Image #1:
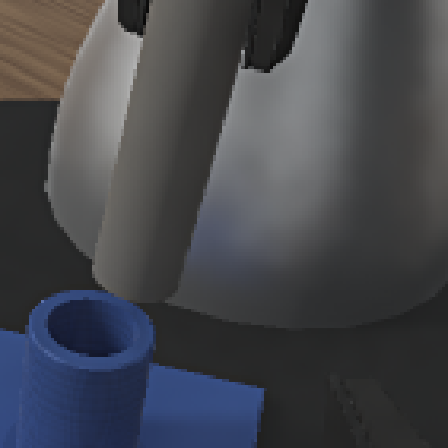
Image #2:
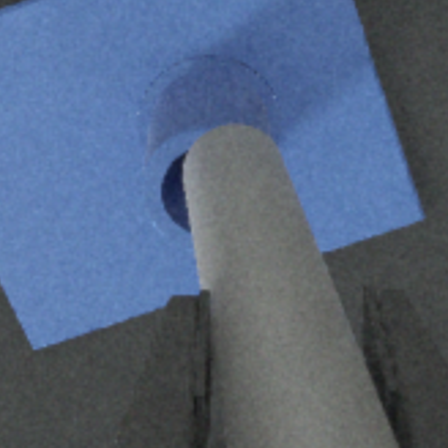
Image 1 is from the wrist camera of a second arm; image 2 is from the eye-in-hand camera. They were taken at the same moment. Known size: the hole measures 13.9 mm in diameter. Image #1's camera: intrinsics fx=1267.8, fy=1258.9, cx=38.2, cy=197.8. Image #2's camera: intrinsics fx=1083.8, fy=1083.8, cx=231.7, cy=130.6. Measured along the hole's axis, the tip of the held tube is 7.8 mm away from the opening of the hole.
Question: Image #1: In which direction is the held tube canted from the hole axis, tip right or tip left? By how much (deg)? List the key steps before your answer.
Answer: Tip at [136, 274]
30 mm back along its center line: [178, 104]
If it were straight, that would be at [163, 97]
The difference has a component of 15.3 px right
At about 7.38 px/mm, that's 15.3 / 7.38 = 2.1 mm
Its back end leans asin(2.1 / 30) = 4° that way, so its tip points left
=> 4° left

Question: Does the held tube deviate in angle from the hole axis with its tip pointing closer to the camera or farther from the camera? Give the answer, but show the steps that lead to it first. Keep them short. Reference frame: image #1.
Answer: Tip at [136, 274]
30 mm back along its center line: [178, 104]
If it were straight, that would be at [163, 97]
The difference has a component of 3.7 px closer to the camera
At about 3.37 px/mm, that's 3.7 / 3.37 = 1.1 mm
Its back end leans asin(1.1 / 30) = 2° that way, so its tip points farther from the camera
=> Farther

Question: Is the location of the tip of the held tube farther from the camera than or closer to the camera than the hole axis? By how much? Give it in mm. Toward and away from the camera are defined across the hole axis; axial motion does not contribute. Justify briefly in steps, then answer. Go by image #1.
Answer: Image #1: tip at [136, 274], hole at [92, 326]
Image #2: tip at [233, 171], hole at [211, 191]
Let g be the gap along the axis, d the offset away from image #1's camera, and s the offset to the right in image #1
s ≈ 5.4 mm
In image #1 it looks 8.7 mm out along the axis: 0.79 g + 0.62 d - 0.01 s = 8.7
In image #2 it looks -2.5 mm out along the axis: 0.4 g - 0.83 d - 0.4 s = -2.5
Solving: g = 7.8 mm, d = 4.2 mm
=> 4.2 mm farther

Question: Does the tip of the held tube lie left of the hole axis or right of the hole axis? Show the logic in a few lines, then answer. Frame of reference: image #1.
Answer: Tip at [136, 274], hole at [92, 326]
Gap along the axis ≈ 7.8 mm
Pushed straight in, it lands at [129, 315]
Its miss has a component of 35.5 px right
Scale that way ≈ 6.63 px/mm
Offset = 35.5 / 6.63 = 5.4 mm
=> Right
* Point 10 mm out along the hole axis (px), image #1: [99, 273]
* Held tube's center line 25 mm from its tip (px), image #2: [258, 260]
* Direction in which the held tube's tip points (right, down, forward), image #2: [-0.11, -0.35, 0.93]
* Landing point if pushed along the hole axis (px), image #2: [231, 149]

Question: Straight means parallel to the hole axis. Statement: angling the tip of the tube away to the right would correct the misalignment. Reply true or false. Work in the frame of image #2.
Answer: true

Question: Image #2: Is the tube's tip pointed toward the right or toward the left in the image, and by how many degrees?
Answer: Toward the left, 4°
